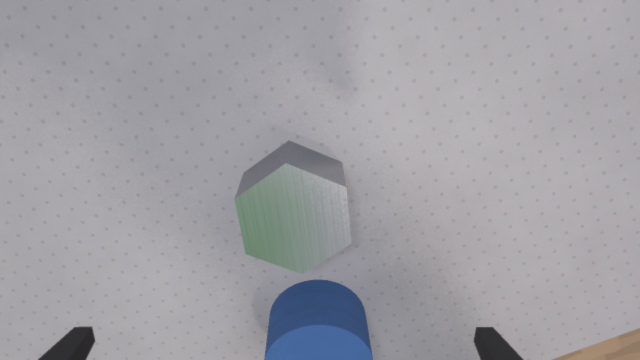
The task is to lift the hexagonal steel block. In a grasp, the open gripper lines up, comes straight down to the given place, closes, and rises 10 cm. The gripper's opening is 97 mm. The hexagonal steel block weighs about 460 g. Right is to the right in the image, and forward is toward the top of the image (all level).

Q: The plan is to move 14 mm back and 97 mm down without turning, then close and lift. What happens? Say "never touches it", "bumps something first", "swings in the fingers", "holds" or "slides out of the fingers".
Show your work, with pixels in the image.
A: Open fingertips: (189, 208) and (401, 210)
Their height above the table: 19 mm
Way in: clear.
The fingers overlap it by 10 mm from their tips.
Width at the pads: 49 mm
Once gripped, the pads press on it about 5° from head-on.
Weight: about 460 g
Center of mass: (295, 206), 1 mm horizontally from the middle of where it's gripped
The pads can hold that.
Answer: holds

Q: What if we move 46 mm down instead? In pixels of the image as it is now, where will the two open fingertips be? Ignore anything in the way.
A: (151, 239) and (431, 241)

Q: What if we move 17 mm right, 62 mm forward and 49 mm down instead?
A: (181, 52) and (504, 57)

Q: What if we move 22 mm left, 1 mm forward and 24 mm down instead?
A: (54, 275) and (378, 276)

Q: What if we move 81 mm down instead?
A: (178, 195) and (411, 196)
